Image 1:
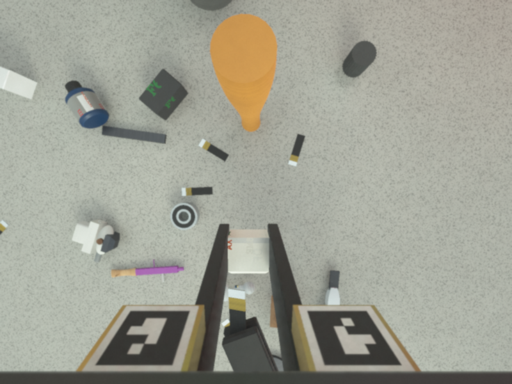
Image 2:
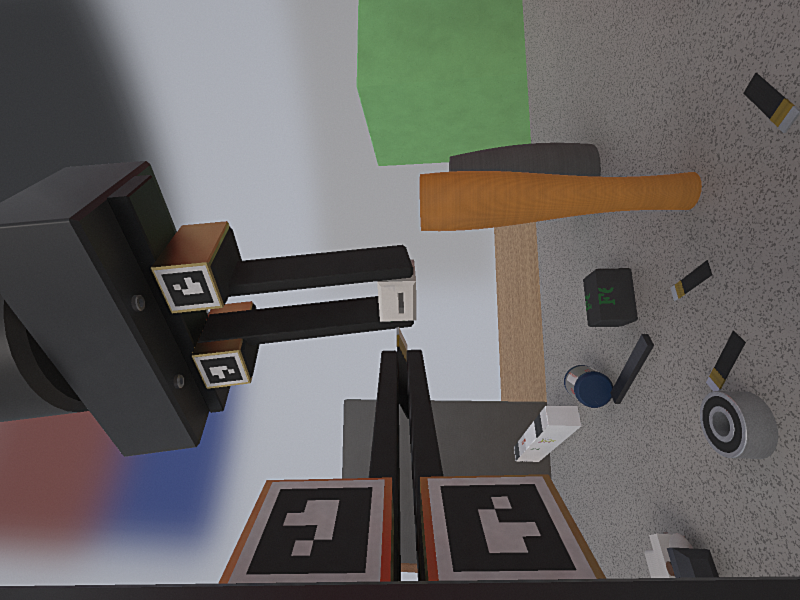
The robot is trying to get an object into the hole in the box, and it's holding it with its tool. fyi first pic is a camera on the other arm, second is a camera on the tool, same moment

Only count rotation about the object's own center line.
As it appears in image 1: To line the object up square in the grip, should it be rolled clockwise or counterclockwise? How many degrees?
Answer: Counterclockwise, 18.8°
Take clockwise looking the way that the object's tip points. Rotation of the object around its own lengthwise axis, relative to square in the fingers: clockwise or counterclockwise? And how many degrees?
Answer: Counterclockwise, 18.8°
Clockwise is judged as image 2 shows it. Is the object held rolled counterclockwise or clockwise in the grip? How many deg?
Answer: Counterclockwise, 18.8°
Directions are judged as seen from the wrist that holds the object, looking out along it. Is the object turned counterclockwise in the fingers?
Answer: Yes
